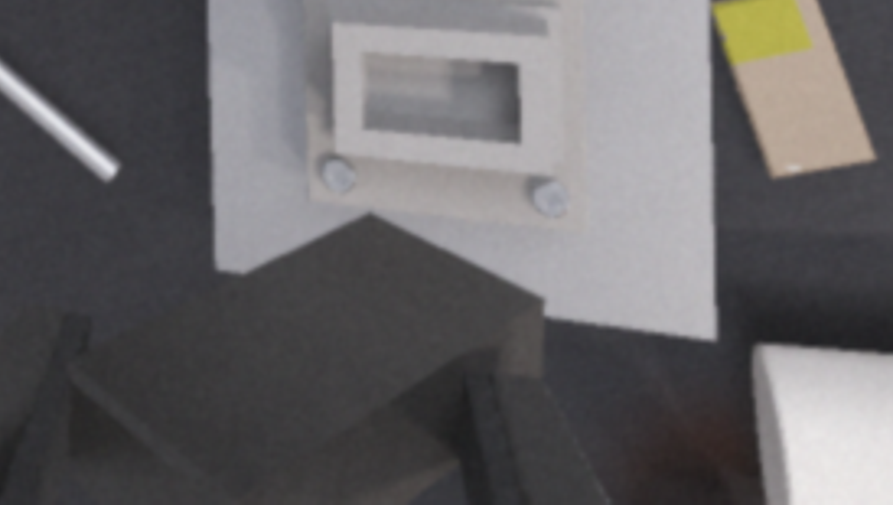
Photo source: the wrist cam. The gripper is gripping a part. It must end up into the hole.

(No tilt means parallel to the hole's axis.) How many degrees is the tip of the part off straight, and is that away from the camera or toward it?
5.6°, toward the camera
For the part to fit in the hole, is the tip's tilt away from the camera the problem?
No
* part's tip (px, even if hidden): (454, 298)
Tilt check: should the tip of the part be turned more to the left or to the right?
left
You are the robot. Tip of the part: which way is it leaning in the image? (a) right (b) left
a
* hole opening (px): (439, 97)
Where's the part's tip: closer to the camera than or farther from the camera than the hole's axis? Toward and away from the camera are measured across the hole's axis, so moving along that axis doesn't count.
farther
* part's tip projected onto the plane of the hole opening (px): (467, 138)
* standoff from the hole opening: 50.6 mm
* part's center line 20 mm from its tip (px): (343, 365)
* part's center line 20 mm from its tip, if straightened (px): (446, 396)
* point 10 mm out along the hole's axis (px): (435, 119)
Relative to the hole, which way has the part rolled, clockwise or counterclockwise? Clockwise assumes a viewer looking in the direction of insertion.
clockwise
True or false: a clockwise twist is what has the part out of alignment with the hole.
True
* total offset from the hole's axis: 7.4 mm
